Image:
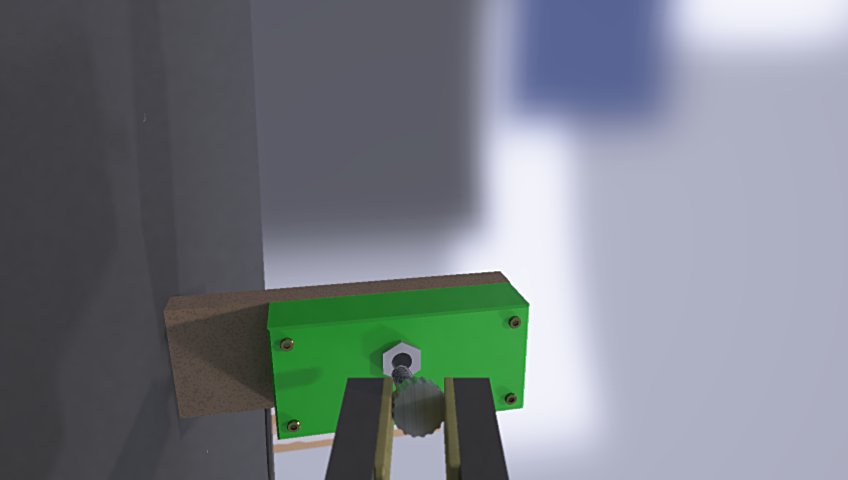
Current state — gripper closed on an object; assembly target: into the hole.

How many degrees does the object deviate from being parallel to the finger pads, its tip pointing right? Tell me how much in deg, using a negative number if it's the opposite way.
-12
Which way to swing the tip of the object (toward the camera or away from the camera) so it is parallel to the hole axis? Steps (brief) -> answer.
Tip at [400, 374]
20 mm back along its center line: [413, 397]
If it were straight, that would be at [413, 413]
The difference has a component of 13.7 px toward the camera
At about 3.15 px/mm, that's 13.7 / 3.15 = 4.3 mm
Its tail end leans asin(4.3 / 20) = 12° that way, so its tip points away from the camera
Final answer: toward
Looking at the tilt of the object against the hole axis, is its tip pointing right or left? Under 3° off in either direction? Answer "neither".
left
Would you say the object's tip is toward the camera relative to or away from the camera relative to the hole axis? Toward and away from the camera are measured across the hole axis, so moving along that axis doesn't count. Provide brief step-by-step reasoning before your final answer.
Tip at [400, 374], hole at [401, 361]
Gap along the axis ≈ 10.8 mm
Pushed straight in, it lands at [395, 357]
Its miss has a component of 6.9 px toward the camera
Scale that way ≈ 2.74 px/mm
Offset = 6.9 / 2.74 = 2.5 mm
Final answer: toward
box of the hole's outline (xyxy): [391, 352, 412, 371]
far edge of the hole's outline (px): [404, 370]
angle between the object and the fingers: 18°
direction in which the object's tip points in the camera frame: [-0.21, -0.08, 0.97]
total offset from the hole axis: 3.0 mm
